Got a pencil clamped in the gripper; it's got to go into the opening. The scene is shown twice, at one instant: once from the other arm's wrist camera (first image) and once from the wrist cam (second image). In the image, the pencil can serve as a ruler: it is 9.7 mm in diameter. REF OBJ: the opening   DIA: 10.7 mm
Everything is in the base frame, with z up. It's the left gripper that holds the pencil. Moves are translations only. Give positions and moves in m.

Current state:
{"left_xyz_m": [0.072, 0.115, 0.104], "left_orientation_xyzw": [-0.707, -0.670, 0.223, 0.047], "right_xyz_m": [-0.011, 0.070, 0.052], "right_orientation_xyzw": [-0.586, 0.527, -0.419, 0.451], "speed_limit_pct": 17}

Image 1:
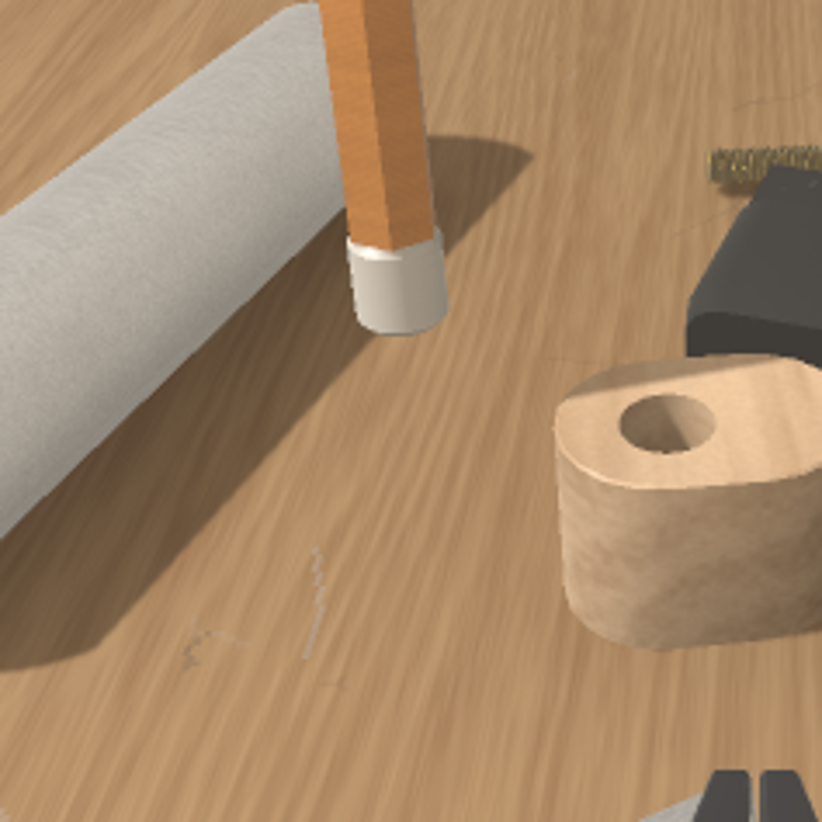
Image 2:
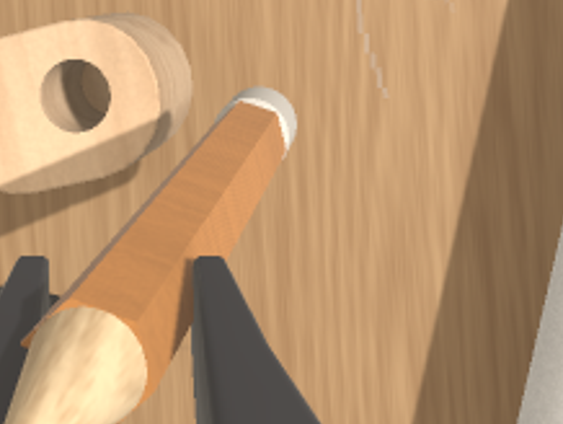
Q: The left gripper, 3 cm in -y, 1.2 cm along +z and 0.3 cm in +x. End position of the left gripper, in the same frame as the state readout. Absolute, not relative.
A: [0.075, 0.085, 0.116]
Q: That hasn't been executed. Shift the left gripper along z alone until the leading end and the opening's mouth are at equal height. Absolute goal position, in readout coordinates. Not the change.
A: [0.072, 0.115, 0.094]
